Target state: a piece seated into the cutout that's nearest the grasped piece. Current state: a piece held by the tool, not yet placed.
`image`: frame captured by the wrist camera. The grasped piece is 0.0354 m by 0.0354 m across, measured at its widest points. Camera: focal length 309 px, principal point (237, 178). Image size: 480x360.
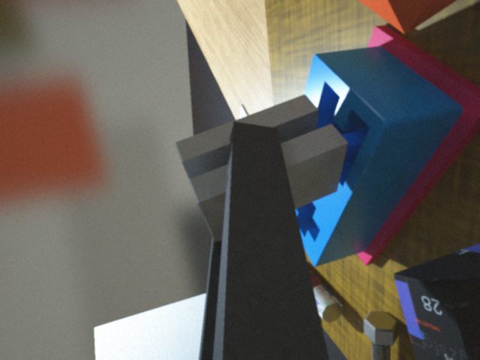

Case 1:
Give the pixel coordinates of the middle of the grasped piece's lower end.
(322, 143)
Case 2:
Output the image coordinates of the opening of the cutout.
(333, 134)
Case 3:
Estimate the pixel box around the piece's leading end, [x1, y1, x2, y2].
[304, 100, 347, 184]
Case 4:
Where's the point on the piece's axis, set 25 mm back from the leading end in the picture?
(275, 162)
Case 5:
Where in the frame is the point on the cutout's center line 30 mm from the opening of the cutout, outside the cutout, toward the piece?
(278, 145)
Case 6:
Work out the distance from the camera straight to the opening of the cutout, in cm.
16.1 cm
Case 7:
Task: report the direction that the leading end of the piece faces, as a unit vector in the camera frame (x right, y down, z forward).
[0.92, -0.37, 0.12]
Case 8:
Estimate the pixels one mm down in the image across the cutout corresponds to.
2.0
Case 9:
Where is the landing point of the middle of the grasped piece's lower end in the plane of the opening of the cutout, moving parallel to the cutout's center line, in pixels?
(336, 140)
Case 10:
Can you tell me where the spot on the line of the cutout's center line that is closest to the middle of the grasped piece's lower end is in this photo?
(320, 137)
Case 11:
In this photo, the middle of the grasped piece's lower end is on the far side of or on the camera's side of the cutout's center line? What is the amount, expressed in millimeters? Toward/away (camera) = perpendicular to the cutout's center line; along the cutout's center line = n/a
1.1 mm to the camera's side
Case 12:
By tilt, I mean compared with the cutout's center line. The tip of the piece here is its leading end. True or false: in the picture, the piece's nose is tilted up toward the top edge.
True
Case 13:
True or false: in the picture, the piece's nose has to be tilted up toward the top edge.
False
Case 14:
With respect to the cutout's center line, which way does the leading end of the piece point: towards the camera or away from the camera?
towards
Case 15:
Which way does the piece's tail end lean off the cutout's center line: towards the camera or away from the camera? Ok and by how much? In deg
6° away
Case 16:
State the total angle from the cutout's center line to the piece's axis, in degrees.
12
